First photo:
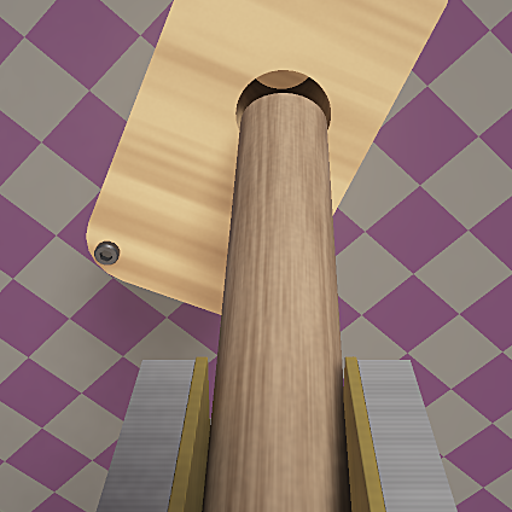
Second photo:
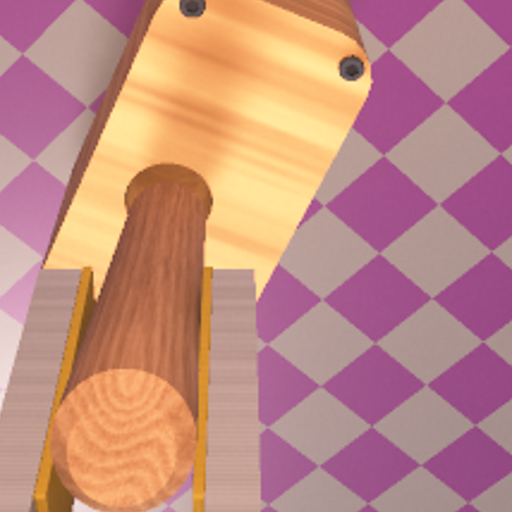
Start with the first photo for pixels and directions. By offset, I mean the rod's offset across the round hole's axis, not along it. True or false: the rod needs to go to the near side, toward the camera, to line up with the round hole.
False
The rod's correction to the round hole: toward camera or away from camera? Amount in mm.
Away from camera, 1.1 mm.
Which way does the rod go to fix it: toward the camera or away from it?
Away from the camera, 1.1 mm.
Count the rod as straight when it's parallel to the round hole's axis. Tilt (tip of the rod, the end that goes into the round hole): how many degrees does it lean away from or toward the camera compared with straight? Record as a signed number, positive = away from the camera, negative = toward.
-19°
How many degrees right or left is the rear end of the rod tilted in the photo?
2° left.
